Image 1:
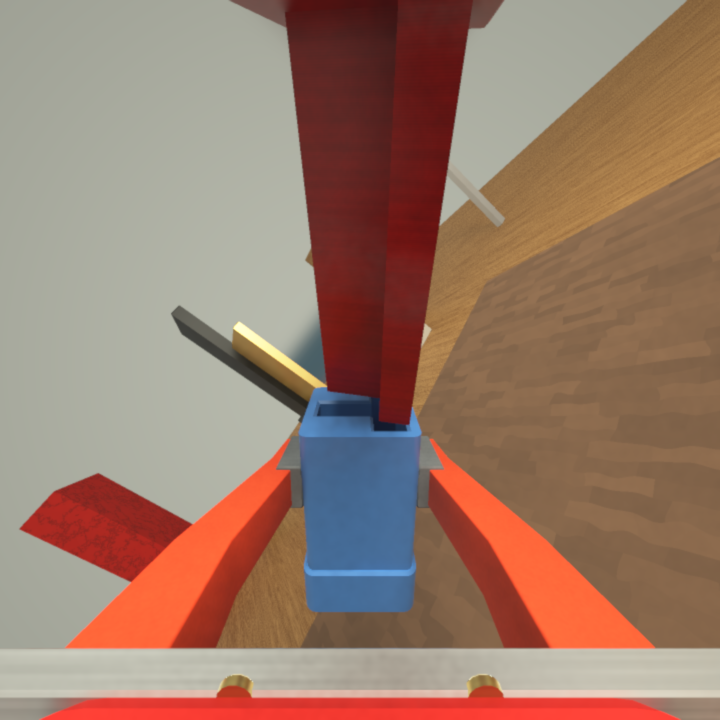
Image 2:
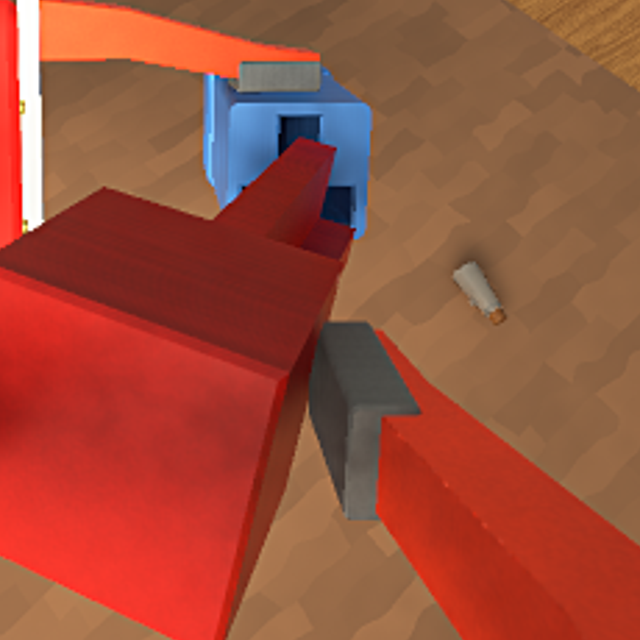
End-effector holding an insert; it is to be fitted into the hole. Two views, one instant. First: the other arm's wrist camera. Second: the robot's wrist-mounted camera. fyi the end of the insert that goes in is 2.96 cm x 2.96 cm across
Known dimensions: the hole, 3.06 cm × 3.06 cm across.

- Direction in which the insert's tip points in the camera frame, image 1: [0.01, 0.76, 0.65]
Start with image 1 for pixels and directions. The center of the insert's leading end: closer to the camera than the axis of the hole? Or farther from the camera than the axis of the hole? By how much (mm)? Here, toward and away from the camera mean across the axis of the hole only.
Farther, 0.7 mm
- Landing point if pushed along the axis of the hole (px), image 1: (370, 407)
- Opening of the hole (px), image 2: (298, 172)
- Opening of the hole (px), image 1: (360, 407)
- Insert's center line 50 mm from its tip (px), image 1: (373, 247)
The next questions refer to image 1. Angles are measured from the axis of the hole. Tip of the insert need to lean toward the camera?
Yes
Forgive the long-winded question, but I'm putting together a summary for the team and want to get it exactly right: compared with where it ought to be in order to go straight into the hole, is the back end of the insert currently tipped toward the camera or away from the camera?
Toward
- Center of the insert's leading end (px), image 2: (305, 194)
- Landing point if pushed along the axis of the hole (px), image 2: (300, 186)
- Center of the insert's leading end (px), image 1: (370, 386)
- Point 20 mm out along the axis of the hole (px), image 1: (360, 355)
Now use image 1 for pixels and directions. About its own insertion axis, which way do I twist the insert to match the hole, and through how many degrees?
Counterclockwise, through 11 degrees.
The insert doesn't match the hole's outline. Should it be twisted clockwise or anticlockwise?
anticlockwise
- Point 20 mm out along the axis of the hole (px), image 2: (312, 193)
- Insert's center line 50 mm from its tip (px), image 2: (257, 256)
